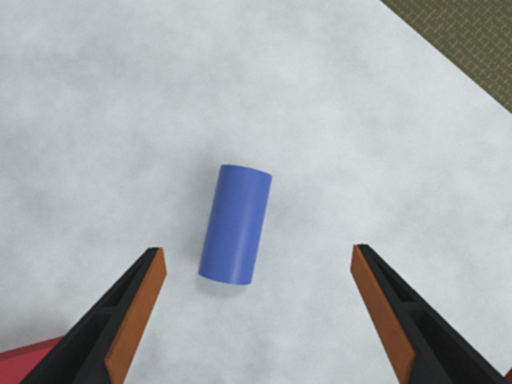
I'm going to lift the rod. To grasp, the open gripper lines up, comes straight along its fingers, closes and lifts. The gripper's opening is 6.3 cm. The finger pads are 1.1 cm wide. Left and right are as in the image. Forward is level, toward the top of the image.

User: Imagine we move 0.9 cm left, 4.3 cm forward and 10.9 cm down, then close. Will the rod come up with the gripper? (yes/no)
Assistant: yes

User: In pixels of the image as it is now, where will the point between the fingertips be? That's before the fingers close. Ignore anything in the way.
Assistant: [244, 178]

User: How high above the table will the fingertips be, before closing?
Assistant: 1.7 cm
